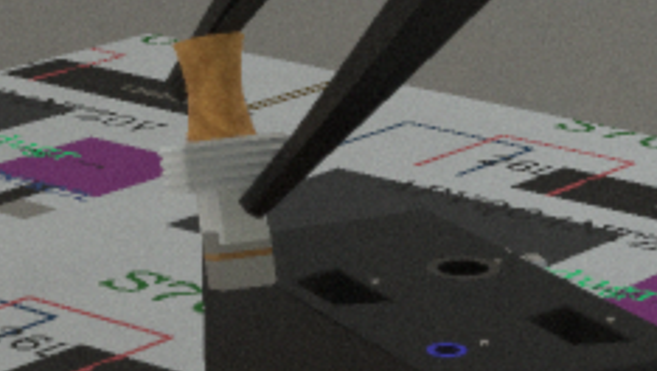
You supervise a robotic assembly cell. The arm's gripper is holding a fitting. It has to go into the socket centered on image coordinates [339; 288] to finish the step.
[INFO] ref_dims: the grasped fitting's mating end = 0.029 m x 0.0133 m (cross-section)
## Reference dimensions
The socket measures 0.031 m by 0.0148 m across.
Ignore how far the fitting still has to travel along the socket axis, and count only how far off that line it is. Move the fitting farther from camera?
Yes
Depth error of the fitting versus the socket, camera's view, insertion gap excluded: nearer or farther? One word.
nearer
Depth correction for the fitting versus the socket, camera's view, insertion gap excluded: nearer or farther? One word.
farther
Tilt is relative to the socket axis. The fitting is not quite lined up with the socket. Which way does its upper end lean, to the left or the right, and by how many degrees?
To the left, 7°
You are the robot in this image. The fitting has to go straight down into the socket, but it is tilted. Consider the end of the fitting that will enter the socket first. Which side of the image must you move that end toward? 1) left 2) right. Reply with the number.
1
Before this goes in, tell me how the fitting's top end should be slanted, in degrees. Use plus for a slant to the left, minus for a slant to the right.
-7°
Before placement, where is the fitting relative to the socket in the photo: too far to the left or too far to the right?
It's too far to the left.
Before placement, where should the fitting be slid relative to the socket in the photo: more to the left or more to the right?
It should be slid more to the right.
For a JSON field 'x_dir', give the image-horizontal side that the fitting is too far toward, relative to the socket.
left
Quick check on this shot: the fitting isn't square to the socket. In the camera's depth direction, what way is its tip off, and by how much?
Toward the camera, 16°
